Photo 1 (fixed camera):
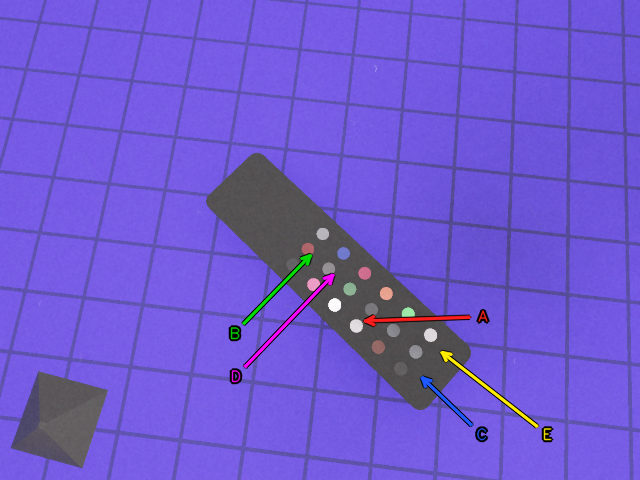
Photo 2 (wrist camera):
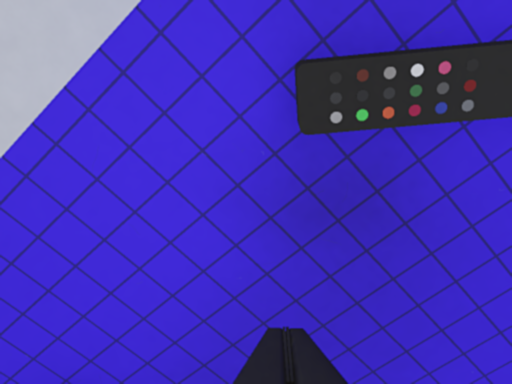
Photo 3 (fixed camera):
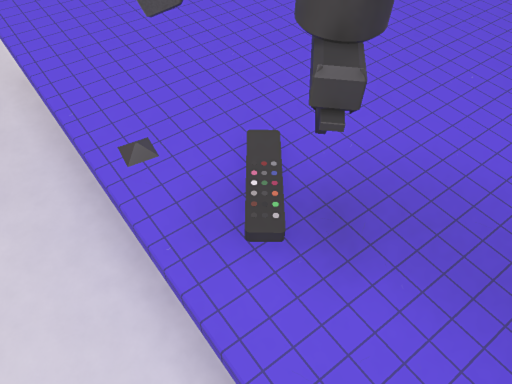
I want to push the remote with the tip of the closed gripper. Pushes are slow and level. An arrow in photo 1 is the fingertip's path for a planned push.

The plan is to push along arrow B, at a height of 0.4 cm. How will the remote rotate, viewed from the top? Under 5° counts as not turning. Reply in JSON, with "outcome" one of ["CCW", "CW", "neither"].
{"outcome": "CW"}
